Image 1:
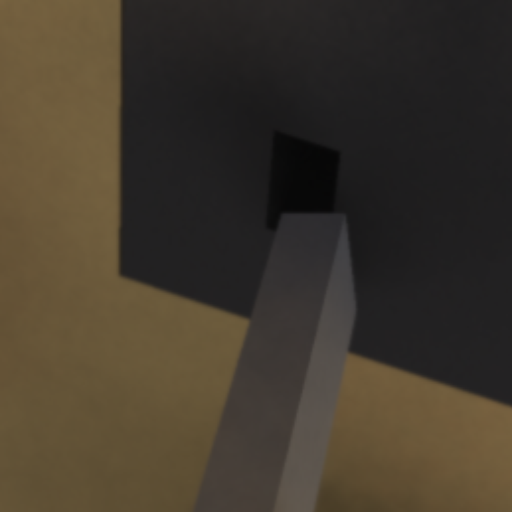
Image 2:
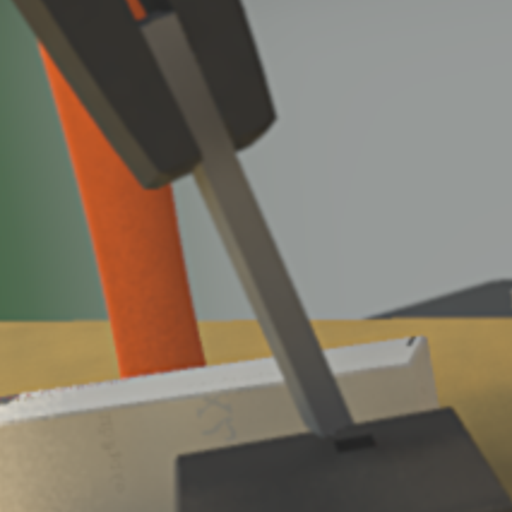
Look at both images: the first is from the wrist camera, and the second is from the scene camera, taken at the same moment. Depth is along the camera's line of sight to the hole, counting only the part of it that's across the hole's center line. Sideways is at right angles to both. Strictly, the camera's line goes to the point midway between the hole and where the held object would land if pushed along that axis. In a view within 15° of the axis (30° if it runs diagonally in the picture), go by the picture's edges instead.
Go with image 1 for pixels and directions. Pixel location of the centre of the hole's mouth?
(302, 190)

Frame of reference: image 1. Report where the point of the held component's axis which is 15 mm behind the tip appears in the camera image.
(286, 396)

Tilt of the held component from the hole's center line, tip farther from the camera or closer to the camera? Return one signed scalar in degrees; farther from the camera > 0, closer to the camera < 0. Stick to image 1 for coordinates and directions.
+10

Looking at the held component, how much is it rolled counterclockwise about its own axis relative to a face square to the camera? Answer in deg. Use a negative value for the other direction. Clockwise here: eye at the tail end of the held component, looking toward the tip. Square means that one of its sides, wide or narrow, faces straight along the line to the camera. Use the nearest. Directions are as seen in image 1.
+18

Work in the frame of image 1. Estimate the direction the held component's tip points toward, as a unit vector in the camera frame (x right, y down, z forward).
[0.00, -0.60, 0.80]

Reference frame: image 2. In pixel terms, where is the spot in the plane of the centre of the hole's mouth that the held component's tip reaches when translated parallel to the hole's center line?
(332, 441)

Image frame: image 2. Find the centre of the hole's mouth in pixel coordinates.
(355, 443)

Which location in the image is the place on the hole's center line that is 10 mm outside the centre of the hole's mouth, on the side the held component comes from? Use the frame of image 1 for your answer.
(243, 275)

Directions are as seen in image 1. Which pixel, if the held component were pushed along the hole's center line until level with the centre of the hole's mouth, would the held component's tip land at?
(330, 245)

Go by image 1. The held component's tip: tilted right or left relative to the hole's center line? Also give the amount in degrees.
10° left

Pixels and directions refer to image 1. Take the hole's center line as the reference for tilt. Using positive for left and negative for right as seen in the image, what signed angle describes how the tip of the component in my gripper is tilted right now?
10°

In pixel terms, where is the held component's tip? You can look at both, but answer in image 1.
(320, 261)

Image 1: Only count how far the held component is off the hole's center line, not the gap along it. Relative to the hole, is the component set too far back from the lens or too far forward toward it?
Too far back from the lens, 2.8 mm.

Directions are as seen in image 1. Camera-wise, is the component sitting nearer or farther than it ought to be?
farther

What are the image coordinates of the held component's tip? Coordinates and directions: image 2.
(329, 425)

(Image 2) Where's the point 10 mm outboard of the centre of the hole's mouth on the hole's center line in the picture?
(340, 364)

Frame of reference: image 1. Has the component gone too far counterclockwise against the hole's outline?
Yes

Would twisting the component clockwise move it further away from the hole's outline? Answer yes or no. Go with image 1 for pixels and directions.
No

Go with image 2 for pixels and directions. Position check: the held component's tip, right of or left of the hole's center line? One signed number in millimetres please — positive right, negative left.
-2.7

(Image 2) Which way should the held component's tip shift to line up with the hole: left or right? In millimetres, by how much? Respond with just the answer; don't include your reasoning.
2.7 mm right

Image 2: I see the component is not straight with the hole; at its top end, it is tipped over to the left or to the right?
It is tipped to the left.

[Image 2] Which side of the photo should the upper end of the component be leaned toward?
The right.
